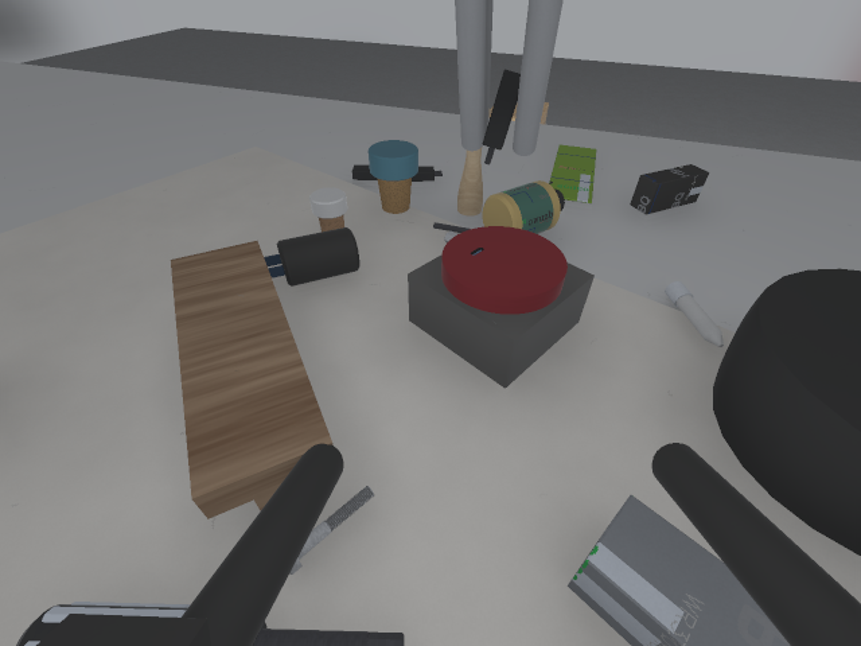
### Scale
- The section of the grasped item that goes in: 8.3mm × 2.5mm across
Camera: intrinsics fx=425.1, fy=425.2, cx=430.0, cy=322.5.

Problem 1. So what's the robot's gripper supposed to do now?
Swing the grasped item's rear end 11.9 deg left and 14.3 deg towards the camera, pivoting on its lower end. Roll it 31.8 deg clockwise, as seen from its rear end. Shift the grasped item 1 mm left. Then push it straight in.
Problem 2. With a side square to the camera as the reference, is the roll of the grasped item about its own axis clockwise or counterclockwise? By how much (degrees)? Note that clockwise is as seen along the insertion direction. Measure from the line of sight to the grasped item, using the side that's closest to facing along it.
Hard to tell from this view: somewhere between 24.0 deg clockwise and 9.0 deg counterclockwise. I'd look again from closer, or from another side.
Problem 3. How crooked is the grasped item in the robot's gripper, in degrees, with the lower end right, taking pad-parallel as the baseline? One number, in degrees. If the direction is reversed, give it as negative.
-10.5
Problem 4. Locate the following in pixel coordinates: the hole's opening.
(477, 251)
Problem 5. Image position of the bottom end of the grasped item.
(487, 163)
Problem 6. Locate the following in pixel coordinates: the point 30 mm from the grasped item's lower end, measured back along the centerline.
(511, 85)
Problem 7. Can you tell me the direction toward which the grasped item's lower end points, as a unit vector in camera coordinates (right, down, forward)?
[-0.25, 0.84, 0.49]
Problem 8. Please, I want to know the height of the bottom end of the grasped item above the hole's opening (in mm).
45 mm
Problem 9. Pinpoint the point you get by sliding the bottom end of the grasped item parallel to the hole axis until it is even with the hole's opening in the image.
(478, 251)
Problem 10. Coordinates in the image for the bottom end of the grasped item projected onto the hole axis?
(486, 162)
